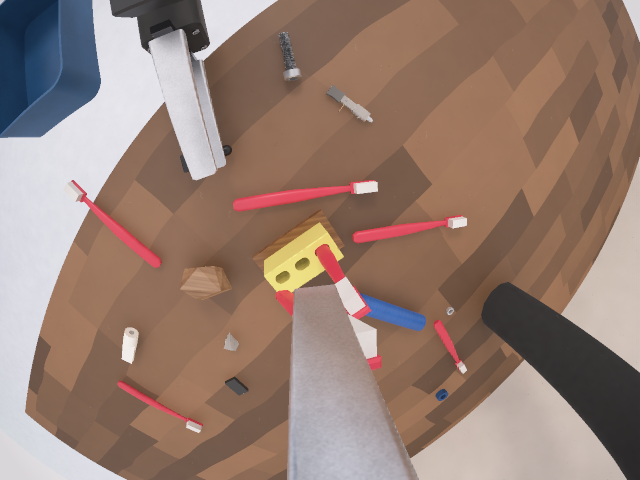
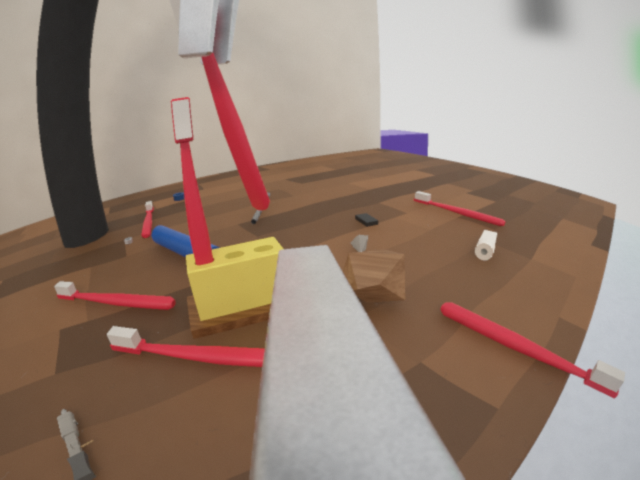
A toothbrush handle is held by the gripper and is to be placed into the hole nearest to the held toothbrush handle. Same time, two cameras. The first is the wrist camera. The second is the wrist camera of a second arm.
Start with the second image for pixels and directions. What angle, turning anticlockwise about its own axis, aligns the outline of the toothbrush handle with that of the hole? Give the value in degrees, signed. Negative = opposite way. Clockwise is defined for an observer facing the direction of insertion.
33

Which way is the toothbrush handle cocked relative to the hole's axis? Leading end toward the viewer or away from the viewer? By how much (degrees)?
14° away

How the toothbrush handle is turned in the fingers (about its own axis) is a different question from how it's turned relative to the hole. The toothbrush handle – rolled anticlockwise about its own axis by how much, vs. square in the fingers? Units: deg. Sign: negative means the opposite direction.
-7

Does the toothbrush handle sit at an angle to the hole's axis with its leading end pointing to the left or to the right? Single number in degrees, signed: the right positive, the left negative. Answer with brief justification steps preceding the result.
Leading end at [262, 208]
50 mm back along its center line: [236, 137]
If it were straight, that would be at [255, 129]
The difference has a component of 19.8 px to the left
At about 1.72 px/mm, that's 19.8 / 1.72 = 11.5 mm
Its rear end leans asin(11.5 / 50) = 13° that way, so its leading end points to the right
Answer: 13

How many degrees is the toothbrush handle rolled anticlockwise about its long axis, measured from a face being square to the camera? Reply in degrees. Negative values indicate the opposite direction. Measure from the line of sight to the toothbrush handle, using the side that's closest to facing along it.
-27
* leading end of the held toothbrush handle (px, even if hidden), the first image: [282, 294]
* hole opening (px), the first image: [282, 277]
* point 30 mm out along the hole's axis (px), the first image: [285, 293]
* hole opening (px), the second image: [263, 248]
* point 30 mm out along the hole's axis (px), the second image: [258, 205]
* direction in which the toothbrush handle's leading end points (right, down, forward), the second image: [0.21, 0.74, 0.64]
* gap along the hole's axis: 27.9 mm
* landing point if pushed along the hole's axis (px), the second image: [267, 247]
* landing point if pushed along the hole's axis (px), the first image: [280, 279]

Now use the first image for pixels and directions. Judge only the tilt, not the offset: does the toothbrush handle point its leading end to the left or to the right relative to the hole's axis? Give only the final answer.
left
